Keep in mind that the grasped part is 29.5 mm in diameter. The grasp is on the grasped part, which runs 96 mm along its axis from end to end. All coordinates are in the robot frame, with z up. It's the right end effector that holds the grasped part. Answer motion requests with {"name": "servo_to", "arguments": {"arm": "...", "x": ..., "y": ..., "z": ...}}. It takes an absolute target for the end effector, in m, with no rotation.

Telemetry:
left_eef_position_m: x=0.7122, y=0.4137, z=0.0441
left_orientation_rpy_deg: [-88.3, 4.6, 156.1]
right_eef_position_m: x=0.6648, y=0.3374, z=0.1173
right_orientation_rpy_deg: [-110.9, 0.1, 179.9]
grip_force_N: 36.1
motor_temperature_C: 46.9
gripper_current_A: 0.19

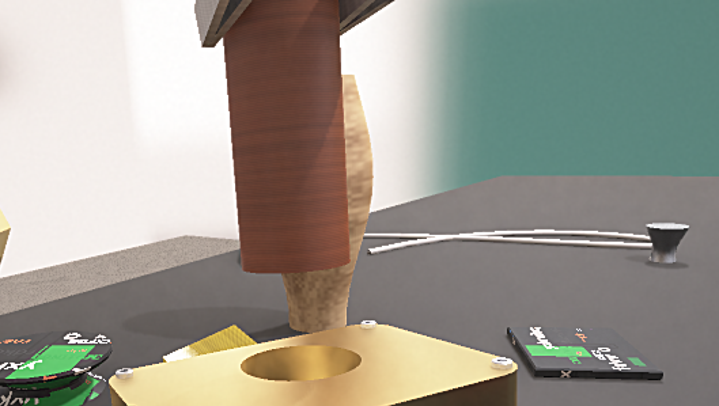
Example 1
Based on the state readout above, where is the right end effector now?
x=0.6648, y=0.3374, z=0.1173

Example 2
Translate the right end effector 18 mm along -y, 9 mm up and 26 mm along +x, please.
{"name": "servo_to", "arguments": {"arm": "right", "x": 0.6908, "y": 0.3194, "z": 0.1263}}
